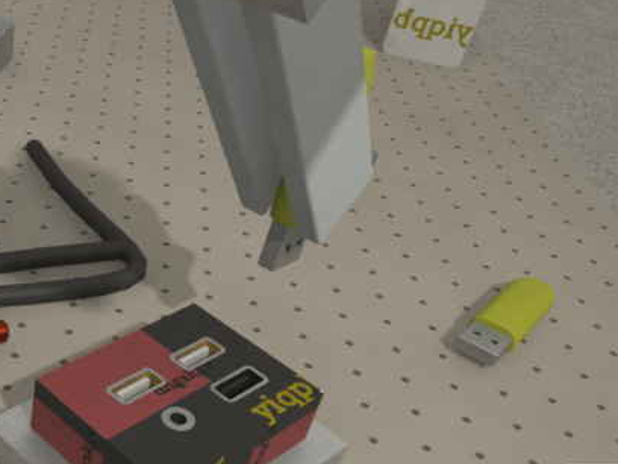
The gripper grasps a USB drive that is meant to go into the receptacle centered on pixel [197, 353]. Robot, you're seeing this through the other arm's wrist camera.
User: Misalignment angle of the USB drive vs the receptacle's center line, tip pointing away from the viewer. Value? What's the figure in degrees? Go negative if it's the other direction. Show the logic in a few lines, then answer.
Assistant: If it were straight, the USB drive would be seen about 60° from end-on
It's seen about 64° from end-on
Its back end leans 64 - 60 = 4° away from the viewer, so its tip points toward the viewer
So: -4

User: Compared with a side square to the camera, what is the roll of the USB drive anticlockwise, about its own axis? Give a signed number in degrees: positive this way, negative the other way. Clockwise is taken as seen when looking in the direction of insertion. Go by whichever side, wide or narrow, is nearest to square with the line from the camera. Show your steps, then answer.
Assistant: Across its tip, its midline runs from (270, 257) to (285, 266)
Square to the camera, that would run from (268, 259) to (287, 264)
So it's rolled about 24° clockwise
So: -24

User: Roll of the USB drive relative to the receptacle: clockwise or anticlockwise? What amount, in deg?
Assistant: 5° anticlockwise

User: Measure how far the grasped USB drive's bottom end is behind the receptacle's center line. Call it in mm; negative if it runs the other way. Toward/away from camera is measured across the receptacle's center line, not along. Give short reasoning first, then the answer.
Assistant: Tip at (278, 261), receptacle at (197, 353)
Gap along the axis ≈ 17.1 mm
Pushed straight in, it lands at (259, 319)
Its miss has a component of 49.6 px away from the viewer
Scale that way ≈ 2.4 px/mm
Offset = 49.6 / 2.4 = 20.7 mm
So: 20.7

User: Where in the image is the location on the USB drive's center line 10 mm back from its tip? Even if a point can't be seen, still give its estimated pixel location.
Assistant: (291, 224)

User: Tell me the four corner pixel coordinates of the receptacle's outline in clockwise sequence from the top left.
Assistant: (172, 357), (207, 339), (222, 349), (187, 368)

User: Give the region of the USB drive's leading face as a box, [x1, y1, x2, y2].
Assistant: [256, 251, 298, 273]

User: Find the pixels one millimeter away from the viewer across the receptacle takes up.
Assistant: 2.6

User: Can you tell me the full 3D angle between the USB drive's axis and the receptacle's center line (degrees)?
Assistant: 5
